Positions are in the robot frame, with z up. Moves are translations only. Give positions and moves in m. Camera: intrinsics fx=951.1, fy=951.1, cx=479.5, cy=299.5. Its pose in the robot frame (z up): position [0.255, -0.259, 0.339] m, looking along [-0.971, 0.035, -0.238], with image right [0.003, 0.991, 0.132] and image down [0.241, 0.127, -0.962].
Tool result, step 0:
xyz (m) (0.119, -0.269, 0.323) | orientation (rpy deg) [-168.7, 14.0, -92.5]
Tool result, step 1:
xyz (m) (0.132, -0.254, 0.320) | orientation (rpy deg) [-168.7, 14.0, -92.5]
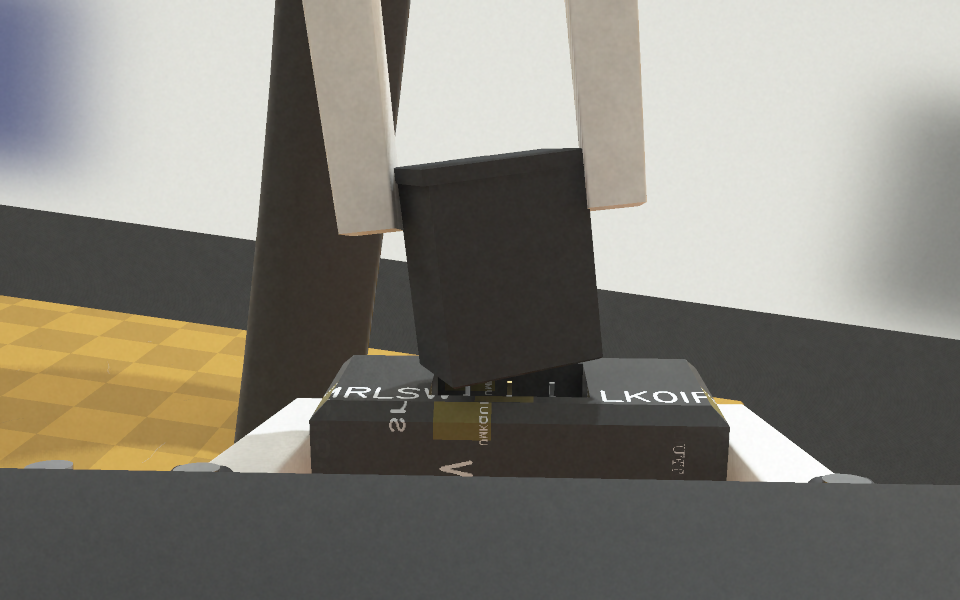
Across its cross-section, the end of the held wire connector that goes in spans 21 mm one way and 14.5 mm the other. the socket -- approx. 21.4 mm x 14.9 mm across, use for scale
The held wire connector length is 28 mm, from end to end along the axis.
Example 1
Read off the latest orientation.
[-168.7, 14.0, -92.5]
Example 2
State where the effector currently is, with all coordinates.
(0.132, -0.254, 0.320)
